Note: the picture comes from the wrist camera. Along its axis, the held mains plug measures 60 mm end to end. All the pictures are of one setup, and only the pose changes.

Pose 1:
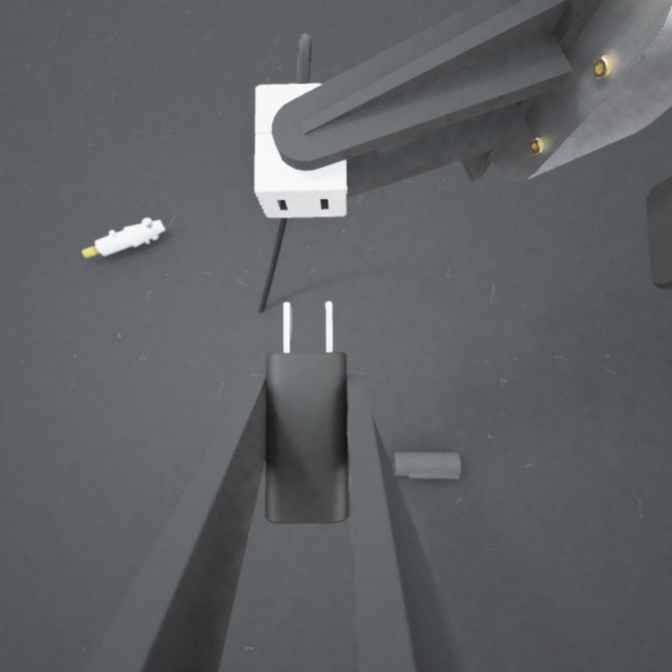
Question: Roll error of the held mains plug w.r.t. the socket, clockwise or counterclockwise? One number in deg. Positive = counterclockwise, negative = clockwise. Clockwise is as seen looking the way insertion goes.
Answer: 0

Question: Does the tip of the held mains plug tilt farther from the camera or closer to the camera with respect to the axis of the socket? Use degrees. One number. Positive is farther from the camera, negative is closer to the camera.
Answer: 0

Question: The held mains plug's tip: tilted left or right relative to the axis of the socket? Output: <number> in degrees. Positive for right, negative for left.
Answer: 0

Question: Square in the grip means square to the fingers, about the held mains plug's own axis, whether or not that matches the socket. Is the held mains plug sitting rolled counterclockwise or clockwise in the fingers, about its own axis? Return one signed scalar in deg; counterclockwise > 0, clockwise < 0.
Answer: 0

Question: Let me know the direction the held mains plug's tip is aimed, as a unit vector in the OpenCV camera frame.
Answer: [-0.01, -0.99, 0.12]

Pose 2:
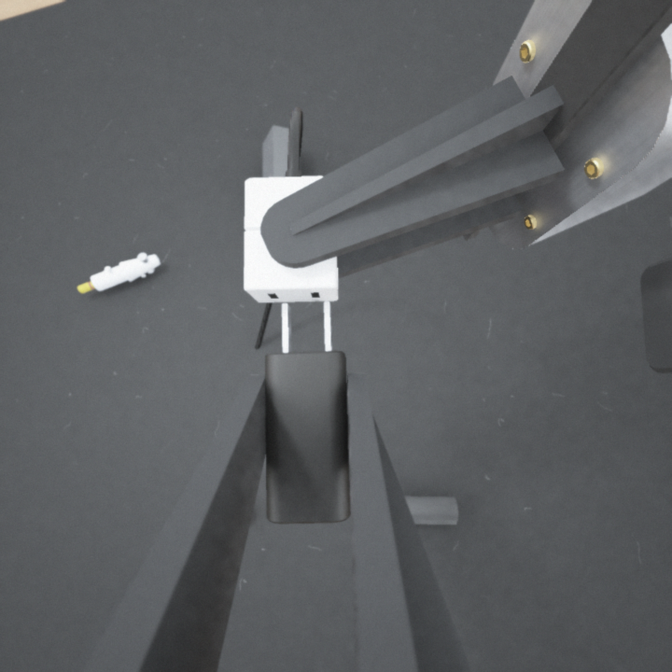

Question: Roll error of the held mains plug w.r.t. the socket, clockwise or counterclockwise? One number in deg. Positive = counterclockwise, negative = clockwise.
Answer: 2

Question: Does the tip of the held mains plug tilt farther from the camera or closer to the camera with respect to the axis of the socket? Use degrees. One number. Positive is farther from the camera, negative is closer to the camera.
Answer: 1

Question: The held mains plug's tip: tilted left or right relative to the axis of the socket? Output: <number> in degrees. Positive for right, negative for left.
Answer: -1

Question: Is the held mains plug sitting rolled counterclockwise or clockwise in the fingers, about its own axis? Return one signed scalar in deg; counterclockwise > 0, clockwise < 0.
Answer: 2

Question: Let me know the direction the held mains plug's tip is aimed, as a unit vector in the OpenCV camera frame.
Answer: [-0.03, -0.99, 0.13]
